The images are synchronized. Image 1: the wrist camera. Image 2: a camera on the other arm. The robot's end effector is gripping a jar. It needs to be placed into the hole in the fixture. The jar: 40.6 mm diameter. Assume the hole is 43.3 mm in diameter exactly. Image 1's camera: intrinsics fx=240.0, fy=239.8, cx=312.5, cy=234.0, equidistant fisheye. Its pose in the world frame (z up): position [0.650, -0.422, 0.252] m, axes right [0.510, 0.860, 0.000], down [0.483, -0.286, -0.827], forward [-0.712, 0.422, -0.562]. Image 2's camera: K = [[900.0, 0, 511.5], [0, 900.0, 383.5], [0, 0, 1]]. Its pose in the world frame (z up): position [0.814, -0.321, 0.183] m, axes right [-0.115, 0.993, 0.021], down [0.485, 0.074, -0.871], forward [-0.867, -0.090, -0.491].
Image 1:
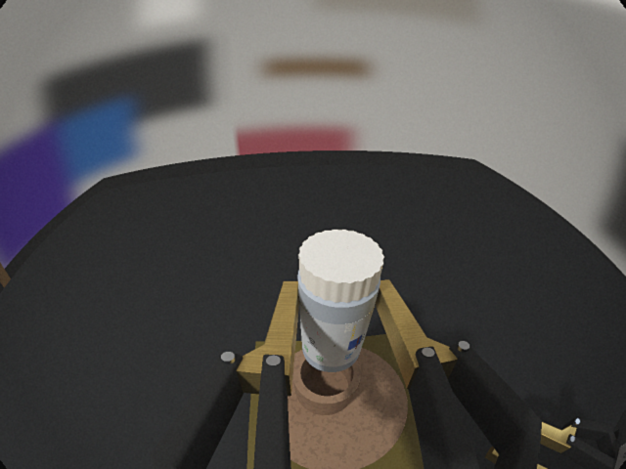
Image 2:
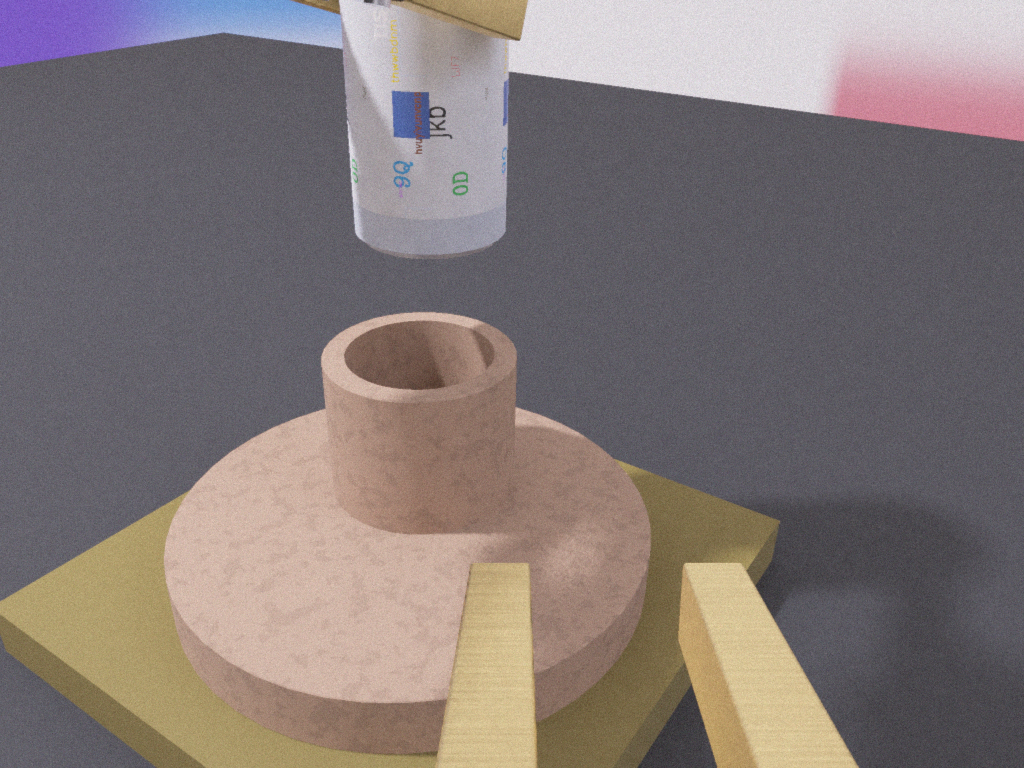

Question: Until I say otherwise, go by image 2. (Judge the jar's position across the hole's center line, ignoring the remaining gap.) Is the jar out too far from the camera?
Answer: Yes
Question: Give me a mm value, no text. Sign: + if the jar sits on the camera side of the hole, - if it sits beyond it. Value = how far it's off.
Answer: -2.1
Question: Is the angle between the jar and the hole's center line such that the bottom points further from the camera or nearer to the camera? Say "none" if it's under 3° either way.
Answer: none
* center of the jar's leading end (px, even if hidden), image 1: (331, 347)
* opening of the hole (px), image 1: (327, 372)
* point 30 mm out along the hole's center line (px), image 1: (329, 356)
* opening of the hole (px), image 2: (419, 352)
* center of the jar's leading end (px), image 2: (431, 234)
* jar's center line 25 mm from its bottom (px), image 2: (428, 142)
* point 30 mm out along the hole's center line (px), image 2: (416, 254)
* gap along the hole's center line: 35.1 mm
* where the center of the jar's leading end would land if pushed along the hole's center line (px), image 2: (433, 348)
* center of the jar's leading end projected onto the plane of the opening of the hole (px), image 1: (328, 367)
